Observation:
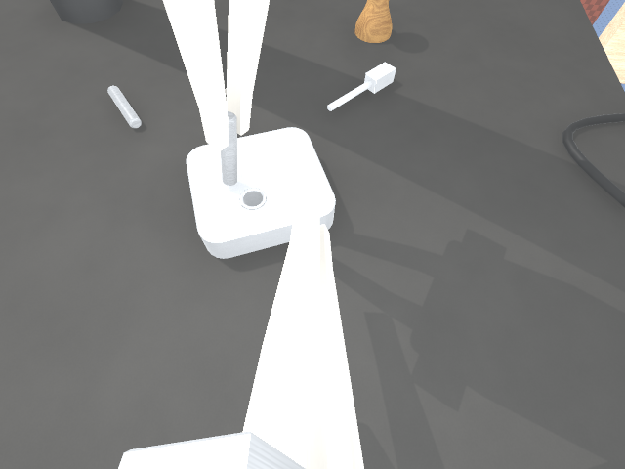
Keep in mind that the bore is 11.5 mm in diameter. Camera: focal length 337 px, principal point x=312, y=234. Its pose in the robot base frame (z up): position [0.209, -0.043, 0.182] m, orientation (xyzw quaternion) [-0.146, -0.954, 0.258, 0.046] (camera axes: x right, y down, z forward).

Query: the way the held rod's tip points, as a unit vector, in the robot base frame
[0.16, -0.04, -0.99]

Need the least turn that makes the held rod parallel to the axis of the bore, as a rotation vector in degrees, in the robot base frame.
[2, 9, 0]

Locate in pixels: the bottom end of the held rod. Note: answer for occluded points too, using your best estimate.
x=230, y=181

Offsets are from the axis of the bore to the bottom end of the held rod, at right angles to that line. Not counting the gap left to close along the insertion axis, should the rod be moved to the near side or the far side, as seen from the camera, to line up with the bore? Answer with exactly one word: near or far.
near

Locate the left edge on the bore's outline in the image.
x=243, y=200

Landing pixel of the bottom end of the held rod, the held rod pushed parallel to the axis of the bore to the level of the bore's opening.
x=230, y=183

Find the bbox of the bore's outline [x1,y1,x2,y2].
[242, 190, 262, 205]

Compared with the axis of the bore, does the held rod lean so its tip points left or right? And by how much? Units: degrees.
Left, 9°

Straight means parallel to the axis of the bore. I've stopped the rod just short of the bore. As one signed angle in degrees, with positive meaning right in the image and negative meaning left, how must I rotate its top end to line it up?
-9°

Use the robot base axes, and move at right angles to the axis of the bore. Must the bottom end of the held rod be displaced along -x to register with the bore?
Yes

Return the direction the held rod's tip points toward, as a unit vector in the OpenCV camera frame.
[-0.18, 0.51, 0.84]

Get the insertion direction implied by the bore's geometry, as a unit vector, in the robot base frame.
[0.00, 0.00, -1.00]
